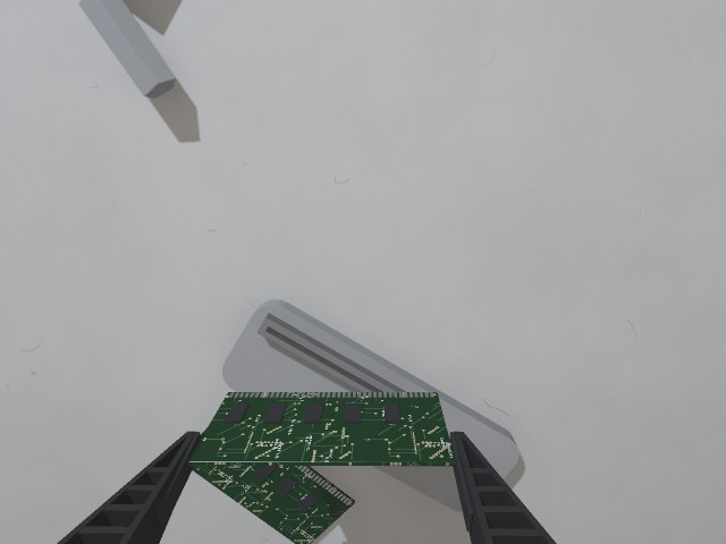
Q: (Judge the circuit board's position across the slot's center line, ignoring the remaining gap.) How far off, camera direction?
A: 2.7 mm too close to the camera.
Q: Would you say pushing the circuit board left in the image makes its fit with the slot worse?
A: Yes
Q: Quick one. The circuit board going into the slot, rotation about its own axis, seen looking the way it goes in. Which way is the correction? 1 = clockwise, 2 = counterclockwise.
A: 1
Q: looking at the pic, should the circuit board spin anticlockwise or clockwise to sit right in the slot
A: clockwise
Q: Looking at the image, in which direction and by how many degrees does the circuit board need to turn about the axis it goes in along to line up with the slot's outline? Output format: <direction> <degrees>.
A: clockwise 33
